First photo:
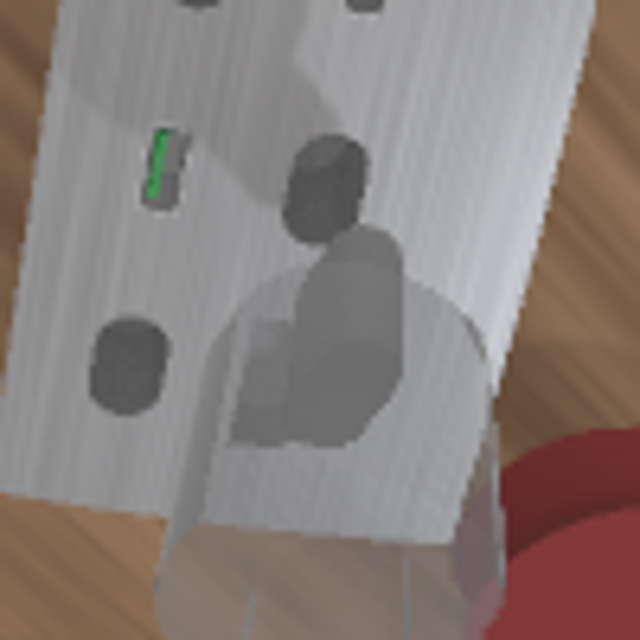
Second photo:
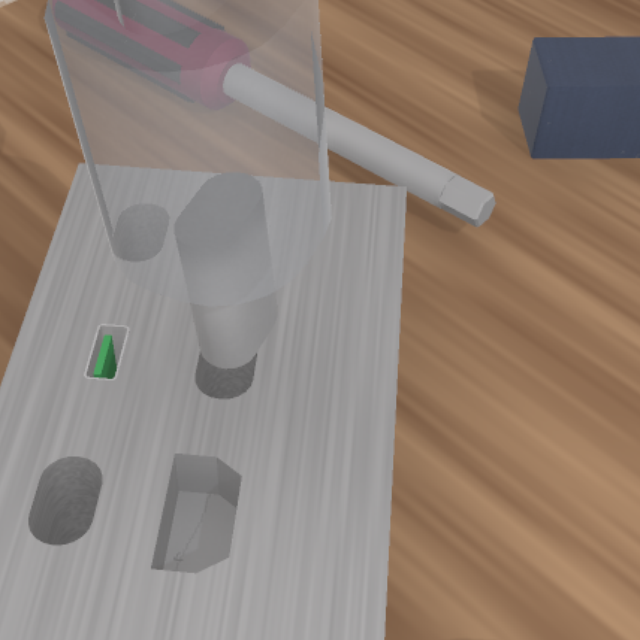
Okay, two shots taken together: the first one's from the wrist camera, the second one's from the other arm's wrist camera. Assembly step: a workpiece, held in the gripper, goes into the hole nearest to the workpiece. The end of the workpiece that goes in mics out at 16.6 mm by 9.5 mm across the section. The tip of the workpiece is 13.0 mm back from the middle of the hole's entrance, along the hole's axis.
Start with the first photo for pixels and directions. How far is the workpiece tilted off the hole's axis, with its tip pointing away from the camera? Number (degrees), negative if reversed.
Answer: -0.6

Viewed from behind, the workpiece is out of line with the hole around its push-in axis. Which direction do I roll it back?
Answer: Counterclockwise

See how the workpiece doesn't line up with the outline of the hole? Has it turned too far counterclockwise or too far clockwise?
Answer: clockwise

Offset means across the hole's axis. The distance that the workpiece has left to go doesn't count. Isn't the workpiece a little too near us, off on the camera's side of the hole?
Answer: No

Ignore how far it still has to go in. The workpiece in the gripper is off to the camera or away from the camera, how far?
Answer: Away from the camera, 5.8 mm.

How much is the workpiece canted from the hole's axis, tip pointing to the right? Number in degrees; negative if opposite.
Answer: 5.8

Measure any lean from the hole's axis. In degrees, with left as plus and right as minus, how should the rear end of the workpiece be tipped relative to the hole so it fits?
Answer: -5.8°
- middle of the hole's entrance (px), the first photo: (325, 191)
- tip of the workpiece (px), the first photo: (349, 274)
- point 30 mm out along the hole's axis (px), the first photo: (341, 306)
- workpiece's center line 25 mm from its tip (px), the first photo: (342, 386)
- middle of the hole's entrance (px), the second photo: (226, 361)
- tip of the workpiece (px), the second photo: (239, 333)
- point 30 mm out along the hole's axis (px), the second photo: (221, 232)
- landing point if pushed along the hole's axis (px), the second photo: (241, 385)
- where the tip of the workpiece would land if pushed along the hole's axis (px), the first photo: (342, 226)

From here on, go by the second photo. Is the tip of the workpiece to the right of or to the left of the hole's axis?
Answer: right

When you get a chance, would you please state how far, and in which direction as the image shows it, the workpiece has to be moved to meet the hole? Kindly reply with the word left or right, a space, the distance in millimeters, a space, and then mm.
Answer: left 2.4 mm

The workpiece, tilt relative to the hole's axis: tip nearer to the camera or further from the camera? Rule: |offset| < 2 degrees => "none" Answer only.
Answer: none
